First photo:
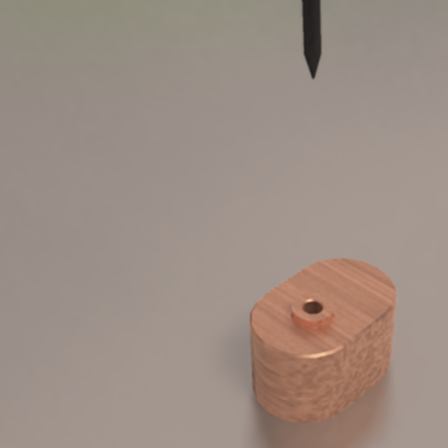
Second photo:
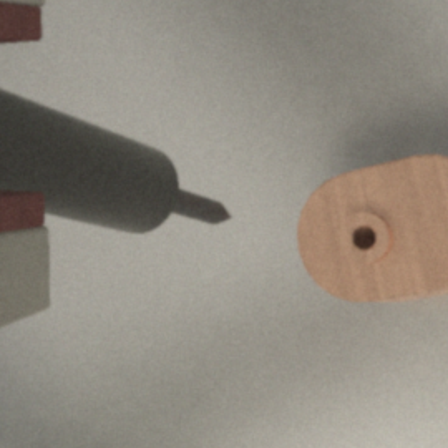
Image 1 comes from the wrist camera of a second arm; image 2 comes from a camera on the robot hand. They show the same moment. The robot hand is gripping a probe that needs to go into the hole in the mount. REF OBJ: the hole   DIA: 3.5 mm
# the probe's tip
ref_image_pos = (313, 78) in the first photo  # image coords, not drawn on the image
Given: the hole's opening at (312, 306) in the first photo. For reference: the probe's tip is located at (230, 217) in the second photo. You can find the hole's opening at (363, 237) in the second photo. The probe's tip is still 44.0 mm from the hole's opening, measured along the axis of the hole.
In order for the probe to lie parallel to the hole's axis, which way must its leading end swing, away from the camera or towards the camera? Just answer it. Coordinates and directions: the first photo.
away

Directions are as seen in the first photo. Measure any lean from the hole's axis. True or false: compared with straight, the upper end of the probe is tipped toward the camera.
False

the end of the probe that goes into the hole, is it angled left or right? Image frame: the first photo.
right

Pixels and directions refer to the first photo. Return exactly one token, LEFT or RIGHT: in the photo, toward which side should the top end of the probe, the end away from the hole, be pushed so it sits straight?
RIGHT

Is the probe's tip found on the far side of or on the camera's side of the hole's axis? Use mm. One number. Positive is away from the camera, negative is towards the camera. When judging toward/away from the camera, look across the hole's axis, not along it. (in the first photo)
-0.2
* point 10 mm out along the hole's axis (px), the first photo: (313, 261)
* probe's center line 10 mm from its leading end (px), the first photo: (311, 11)
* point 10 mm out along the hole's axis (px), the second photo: (339, 234)
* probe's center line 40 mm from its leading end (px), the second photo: (5, 148)
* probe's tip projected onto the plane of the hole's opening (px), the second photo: (361, 237)
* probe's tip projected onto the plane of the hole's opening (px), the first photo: (310, 307)
